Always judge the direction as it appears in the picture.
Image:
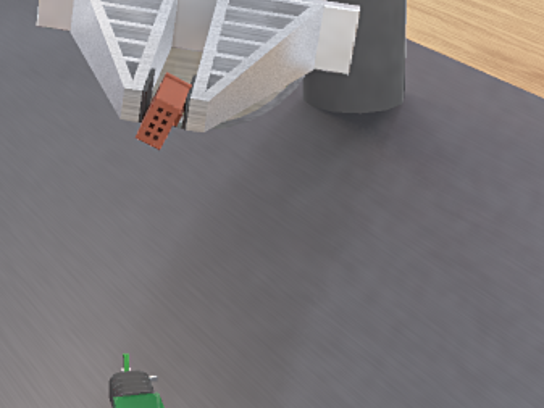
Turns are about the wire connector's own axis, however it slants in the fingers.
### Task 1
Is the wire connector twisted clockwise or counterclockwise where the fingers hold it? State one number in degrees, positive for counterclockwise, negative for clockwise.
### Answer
-19

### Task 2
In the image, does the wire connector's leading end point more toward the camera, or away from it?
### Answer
Toward
